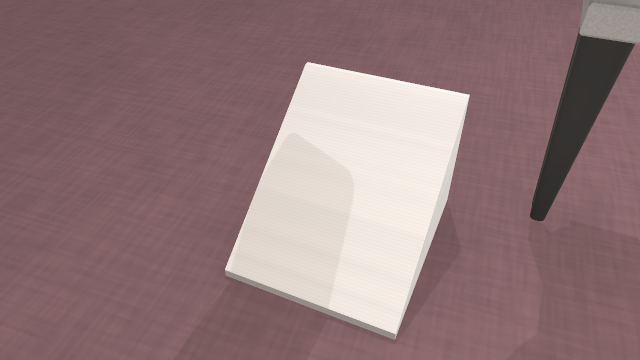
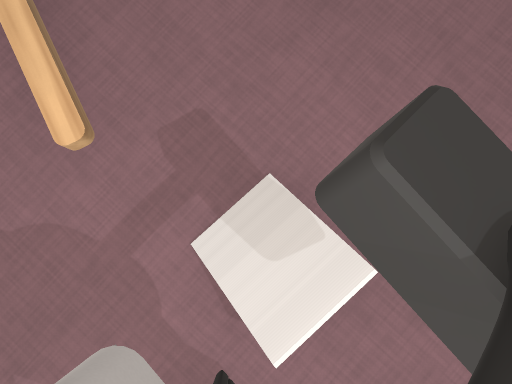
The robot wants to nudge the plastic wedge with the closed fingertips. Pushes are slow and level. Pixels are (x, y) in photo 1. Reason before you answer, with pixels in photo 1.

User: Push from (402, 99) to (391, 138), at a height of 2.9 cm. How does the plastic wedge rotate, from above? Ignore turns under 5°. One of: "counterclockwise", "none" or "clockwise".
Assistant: Center of mass: (356, 185)
Looking along the push, its line passes 1.0 cm left of the center of mass.
Pushing on the left turns it clockwise.
Answer: clockwise
